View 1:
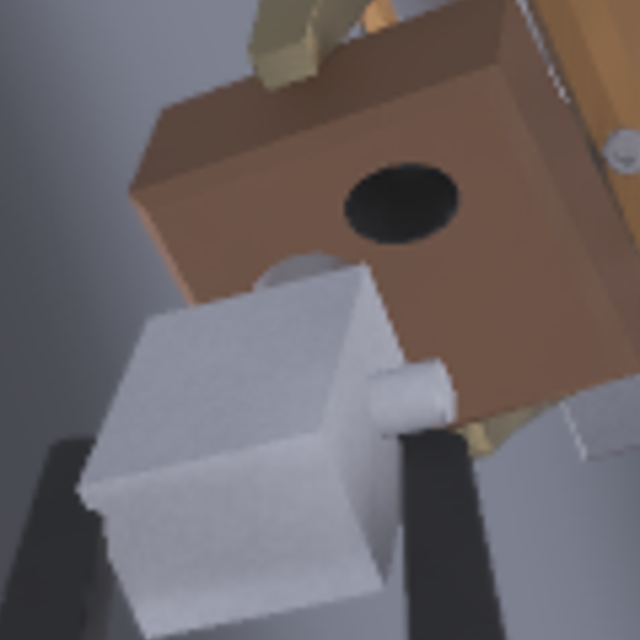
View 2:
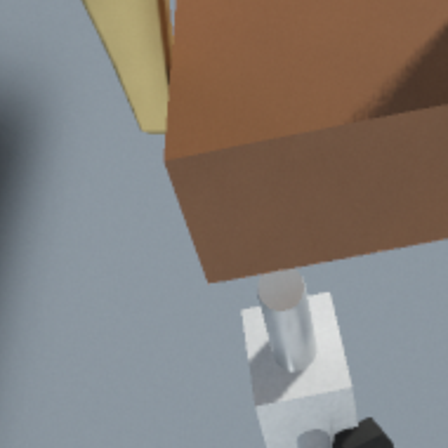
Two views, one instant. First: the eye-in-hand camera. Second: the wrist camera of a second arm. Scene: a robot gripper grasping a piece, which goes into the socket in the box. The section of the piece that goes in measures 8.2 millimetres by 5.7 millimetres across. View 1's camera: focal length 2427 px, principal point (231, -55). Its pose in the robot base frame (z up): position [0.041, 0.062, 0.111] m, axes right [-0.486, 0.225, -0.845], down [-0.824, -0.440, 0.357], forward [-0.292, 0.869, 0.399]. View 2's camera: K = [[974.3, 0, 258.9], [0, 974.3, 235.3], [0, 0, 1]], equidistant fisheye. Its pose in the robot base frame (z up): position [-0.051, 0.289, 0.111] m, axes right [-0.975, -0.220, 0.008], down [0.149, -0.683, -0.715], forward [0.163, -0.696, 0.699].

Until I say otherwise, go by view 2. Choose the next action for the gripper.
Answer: Tilt the piece's back end 3° right, pivoting on its leading end. Twist it 4° counterclockwise, as seen from its back end. Shift the piece 3.3 mm right and 4.4 mm closer to the camera. Then guide it straight in.
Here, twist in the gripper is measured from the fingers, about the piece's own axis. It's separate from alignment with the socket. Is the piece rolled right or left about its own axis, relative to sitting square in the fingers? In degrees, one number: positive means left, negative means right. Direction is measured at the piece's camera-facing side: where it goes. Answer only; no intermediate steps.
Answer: +18
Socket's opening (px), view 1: (401, 204)
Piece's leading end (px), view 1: (309, 287)
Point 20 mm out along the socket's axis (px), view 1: (373, 348)
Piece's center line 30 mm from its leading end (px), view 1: (232, 531)
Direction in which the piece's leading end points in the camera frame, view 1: [0.19, -0.37, 0.91]
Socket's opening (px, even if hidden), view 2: (288, 200)
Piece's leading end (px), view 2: (280, 287)
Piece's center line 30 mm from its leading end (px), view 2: (315, 440)
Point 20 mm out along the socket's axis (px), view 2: (323, 331)
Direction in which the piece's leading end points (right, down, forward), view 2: [-0.17, -0.74, -0.65]
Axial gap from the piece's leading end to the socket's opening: 15.6 mm
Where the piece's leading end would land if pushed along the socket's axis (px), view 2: (250, 183)
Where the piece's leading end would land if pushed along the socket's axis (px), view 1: (336, 179)
